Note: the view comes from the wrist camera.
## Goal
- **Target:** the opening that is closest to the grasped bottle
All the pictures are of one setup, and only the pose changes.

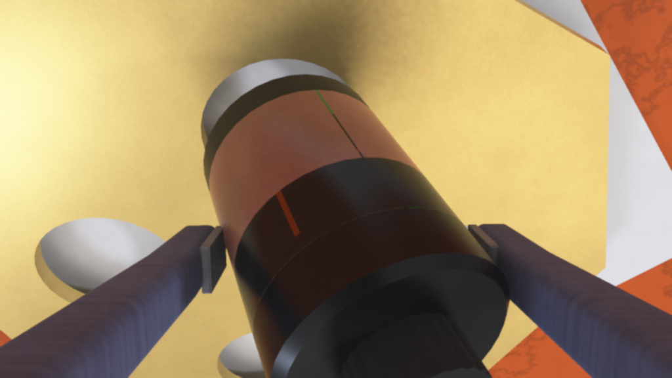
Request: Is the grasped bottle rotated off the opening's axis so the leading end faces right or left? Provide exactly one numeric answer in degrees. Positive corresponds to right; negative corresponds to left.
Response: -16

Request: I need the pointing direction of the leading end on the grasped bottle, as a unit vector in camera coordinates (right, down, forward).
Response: [-0.35, -0.59, 0.72]

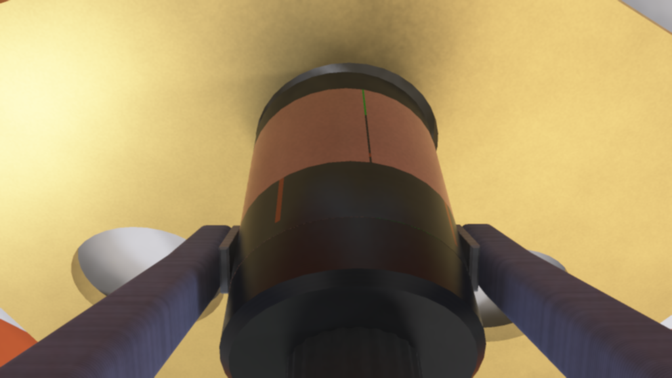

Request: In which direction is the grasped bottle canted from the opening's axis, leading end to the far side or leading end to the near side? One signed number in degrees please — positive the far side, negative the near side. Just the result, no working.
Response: 0

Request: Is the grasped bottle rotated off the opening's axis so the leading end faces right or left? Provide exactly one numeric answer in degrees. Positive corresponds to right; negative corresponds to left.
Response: 0

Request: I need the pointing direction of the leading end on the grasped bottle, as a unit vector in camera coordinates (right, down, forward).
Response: [-0.02, -0.63, 0.77]

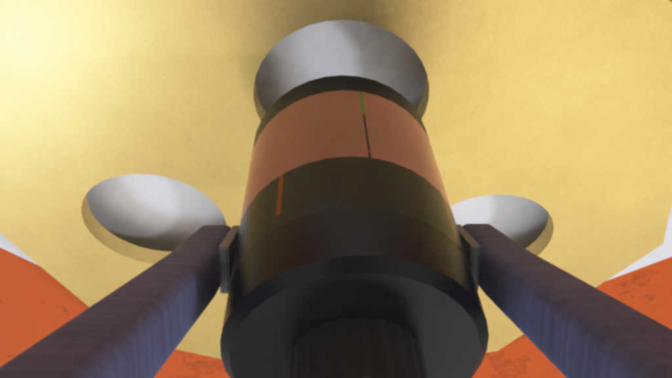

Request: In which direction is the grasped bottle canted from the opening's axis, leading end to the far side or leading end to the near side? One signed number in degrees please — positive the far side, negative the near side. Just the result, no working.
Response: 10

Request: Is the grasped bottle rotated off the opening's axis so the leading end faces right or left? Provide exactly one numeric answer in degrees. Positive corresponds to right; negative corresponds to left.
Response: -1

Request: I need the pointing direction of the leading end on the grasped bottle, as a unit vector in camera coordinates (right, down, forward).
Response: [-0.03, -0.60, 0.80]
